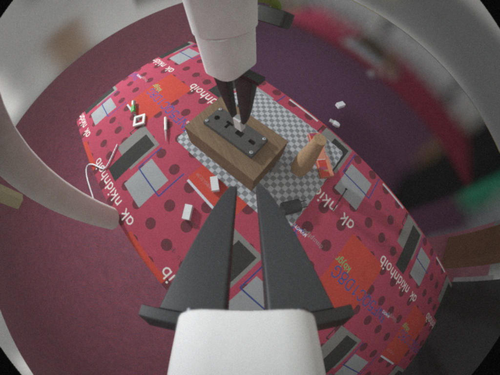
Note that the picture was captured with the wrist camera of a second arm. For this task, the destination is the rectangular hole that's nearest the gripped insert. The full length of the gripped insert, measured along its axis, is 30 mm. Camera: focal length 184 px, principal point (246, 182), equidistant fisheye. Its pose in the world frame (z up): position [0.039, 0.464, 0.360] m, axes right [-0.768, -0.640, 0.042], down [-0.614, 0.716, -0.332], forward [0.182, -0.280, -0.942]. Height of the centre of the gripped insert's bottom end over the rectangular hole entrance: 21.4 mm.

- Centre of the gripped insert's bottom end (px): (240, 127)
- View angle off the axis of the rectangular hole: 35°
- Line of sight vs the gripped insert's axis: 33°
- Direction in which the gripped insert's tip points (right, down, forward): [0.05, 0.27, 0.96]
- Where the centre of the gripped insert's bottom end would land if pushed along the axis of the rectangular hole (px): (240, 134)

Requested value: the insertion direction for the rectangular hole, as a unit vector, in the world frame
[0.00, 0.00, -1.00]

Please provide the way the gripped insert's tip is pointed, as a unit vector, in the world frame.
[-0.03, -0.11, -0.99]

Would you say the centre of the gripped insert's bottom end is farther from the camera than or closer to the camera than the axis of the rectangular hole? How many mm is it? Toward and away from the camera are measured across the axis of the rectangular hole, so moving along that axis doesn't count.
Hard to tell from this view: somewhere between 7.0 mm closer and 3.0 mm farther. I'd look again from closer, or from another side.

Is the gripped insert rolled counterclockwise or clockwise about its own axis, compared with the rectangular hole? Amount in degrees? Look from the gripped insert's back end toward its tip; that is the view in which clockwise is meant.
Can't tell exactly from this view: somewhere between 9° clockwise and 27° counterclockwise. I'd look again from closer, or from another side.

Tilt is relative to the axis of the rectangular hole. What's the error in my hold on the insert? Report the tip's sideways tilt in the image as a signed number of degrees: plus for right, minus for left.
5°

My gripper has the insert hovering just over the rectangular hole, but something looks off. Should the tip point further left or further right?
Further left.

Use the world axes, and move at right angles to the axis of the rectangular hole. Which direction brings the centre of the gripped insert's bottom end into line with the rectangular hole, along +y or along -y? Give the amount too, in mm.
-y, 1.5 mm

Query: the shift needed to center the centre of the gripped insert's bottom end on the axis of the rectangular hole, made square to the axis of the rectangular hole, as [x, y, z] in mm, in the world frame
[2.2, -1.5, 0.0]
